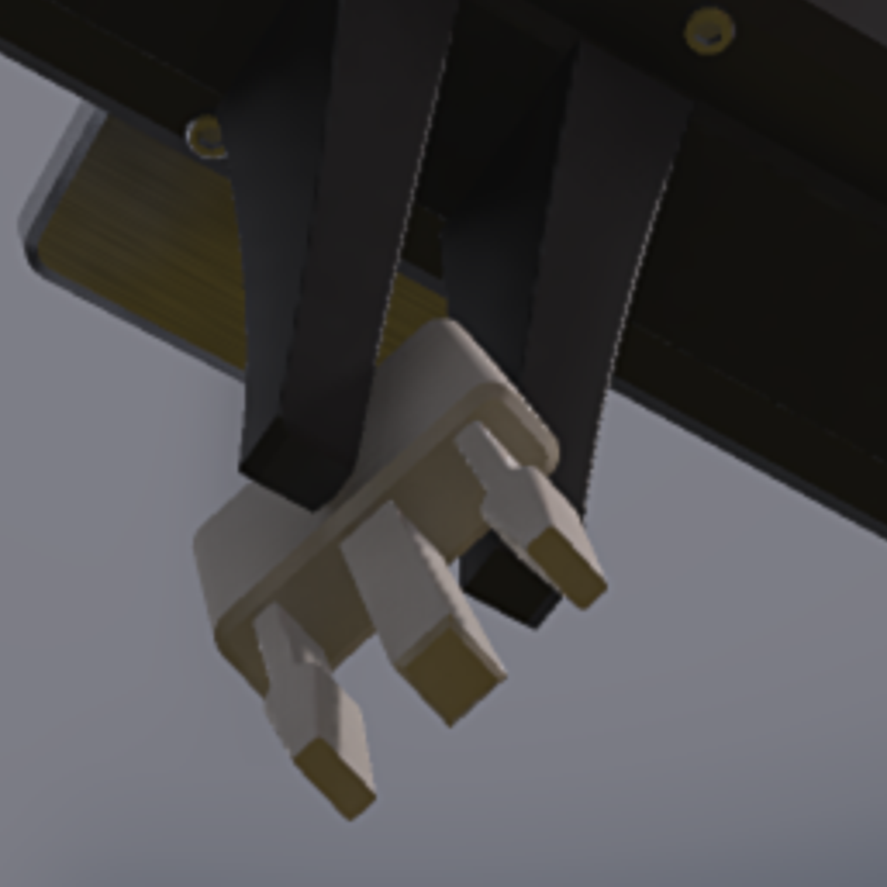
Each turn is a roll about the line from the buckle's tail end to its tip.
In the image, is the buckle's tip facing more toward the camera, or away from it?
toward

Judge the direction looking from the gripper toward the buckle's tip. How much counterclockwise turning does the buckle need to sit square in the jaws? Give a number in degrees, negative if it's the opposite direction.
-19

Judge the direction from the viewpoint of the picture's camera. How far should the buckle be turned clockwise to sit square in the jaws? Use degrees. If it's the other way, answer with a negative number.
-19

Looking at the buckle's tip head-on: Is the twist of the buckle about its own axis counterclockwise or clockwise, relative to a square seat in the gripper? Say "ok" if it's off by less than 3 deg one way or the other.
clockwise
